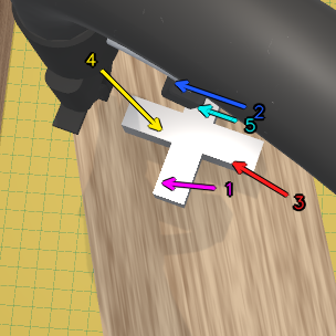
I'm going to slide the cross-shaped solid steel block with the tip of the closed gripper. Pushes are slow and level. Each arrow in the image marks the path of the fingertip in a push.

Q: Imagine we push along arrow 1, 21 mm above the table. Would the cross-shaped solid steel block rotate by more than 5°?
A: Yes.
